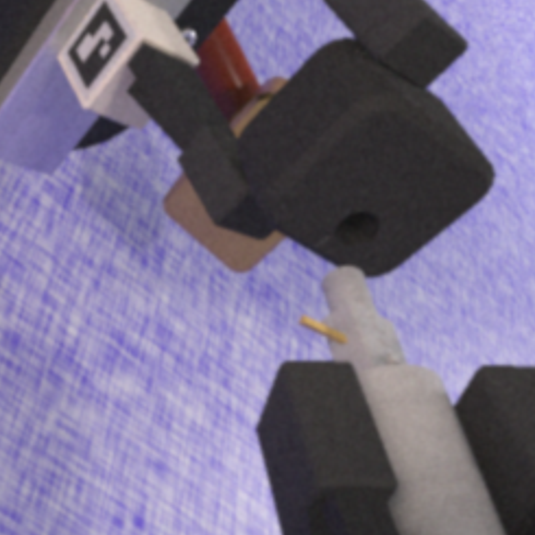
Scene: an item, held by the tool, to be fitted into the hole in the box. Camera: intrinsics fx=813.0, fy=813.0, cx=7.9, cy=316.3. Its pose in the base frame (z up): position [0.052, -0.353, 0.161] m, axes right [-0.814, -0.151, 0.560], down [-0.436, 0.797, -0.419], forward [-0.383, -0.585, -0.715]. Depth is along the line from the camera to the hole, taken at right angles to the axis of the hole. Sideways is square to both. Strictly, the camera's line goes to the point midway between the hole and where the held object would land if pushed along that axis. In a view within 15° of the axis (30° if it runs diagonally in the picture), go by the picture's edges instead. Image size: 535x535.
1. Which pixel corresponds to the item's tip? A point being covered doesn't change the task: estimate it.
(341, 279)
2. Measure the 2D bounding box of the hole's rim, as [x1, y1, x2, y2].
[335, 211, 379, 246]
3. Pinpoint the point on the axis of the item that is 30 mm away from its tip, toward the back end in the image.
(417, 497)
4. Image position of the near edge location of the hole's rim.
(350, 214)
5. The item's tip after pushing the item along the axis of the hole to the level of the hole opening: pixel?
(318, 227)
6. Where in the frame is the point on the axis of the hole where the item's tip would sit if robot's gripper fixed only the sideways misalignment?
(383, 281)
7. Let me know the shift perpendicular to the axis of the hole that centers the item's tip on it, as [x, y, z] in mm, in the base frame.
[-4.4, -0.7, 2.8]
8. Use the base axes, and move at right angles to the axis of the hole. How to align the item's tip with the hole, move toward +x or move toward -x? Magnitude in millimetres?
-x, 4.4 mm
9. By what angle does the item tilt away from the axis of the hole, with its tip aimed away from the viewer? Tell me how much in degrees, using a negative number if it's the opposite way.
-7
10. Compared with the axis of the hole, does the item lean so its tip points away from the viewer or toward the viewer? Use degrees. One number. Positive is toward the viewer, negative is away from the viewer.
7
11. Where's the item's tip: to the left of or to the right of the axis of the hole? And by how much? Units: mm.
left, 4.3 mm
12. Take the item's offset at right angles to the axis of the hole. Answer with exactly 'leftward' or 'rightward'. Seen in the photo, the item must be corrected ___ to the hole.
rightward
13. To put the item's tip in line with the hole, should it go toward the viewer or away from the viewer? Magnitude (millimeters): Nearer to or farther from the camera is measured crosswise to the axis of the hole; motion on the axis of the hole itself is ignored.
away, 3.1 mm
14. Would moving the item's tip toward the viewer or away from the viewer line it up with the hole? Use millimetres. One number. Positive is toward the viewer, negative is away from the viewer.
-3.1
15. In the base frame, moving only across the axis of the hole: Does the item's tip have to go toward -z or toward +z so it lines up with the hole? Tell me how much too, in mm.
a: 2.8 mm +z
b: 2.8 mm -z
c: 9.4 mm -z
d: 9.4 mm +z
a
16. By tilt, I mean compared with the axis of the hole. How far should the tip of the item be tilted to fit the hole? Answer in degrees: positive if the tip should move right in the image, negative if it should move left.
-4°
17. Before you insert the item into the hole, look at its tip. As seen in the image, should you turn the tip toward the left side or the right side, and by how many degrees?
The left side, 4 degrees
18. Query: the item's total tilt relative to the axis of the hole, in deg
8°
